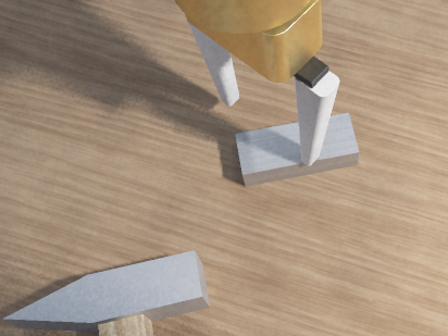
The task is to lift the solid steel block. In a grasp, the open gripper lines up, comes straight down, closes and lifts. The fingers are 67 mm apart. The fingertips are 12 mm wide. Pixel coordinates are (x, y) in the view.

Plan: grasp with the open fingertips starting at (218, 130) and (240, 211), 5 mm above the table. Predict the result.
The fingers miss it, and close on air.
